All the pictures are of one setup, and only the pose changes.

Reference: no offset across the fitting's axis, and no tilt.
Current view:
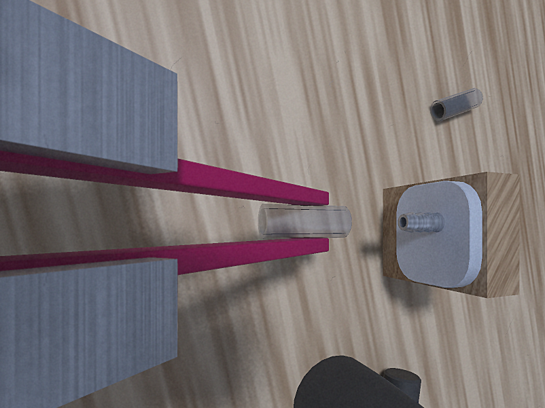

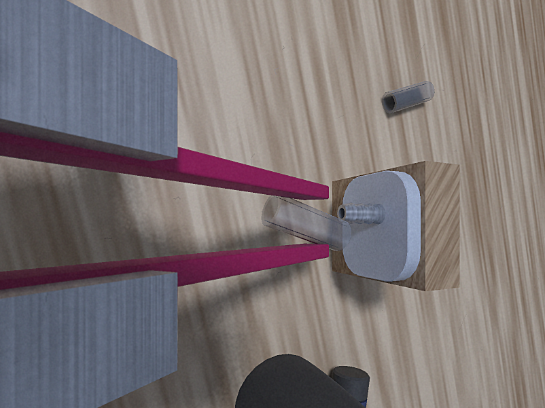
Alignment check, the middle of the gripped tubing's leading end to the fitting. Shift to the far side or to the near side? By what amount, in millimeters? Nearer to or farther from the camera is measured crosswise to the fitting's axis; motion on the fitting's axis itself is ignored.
far side, 3 mm
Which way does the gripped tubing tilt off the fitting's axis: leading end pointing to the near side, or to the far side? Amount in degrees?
far side, 7.2°
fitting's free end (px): [341, 213]
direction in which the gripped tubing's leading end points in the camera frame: [0.79, 0.30, 0.54]

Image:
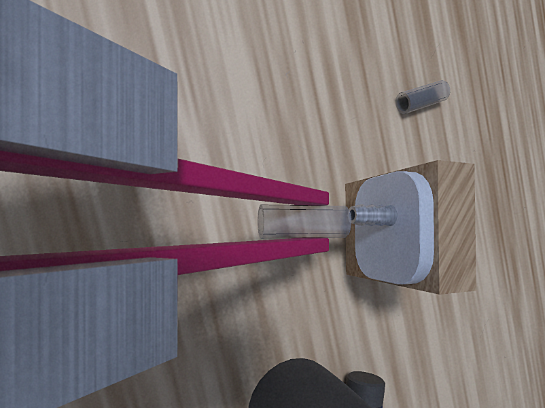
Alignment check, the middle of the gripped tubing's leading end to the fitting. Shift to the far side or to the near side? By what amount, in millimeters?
far side, 2 mm
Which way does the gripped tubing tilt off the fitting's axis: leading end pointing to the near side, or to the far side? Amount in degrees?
near side, 5.2°
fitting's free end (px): [352, 214]
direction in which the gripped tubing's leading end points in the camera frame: [0.95, 0.00, 0.31]

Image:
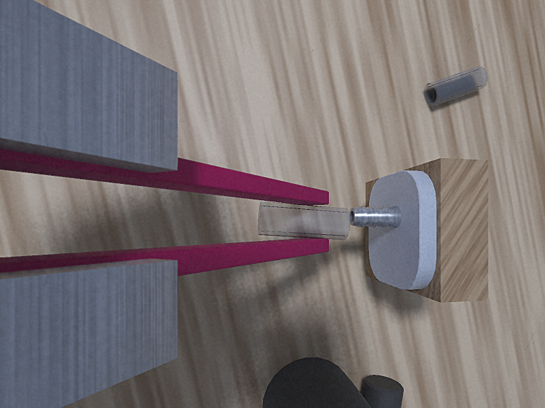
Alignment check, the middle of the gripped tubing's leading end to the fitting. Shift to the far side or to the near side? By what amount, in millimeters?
far side, 1 mm
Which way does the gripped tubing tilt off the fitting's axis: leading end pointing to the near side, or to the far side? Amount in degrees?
near side, 0.3°
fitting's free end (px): [351, 216]
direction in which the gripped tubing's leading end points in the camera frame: [0.98, 0.06, 0.21]
